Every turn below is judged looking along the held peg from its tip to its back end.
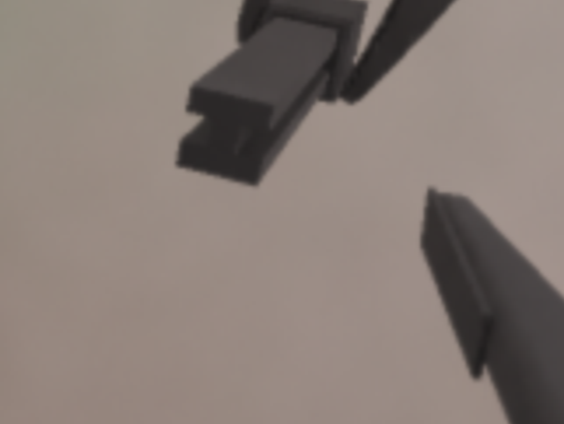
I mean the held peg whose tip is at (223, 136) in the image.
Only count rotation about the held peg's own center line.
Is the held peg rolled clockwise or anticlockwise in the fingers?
anticlockwise
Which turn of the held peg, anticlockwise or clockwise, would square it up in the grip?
clockwise
